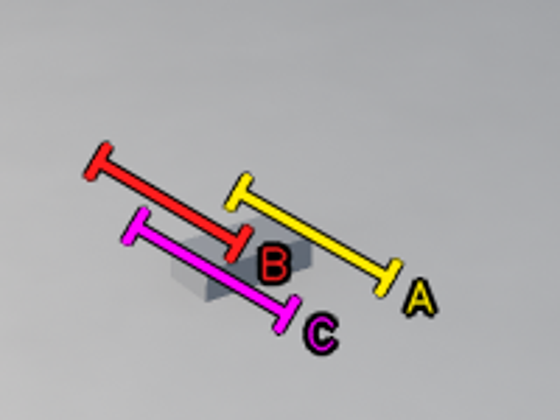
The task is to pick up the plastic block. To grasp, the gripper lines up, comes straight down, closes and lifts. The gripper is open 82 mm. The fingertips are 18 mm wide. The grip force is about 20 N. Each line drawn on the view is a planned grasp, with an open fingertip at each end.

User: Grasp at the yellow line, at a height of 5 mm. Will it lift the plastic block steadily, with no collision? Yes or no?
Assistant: No
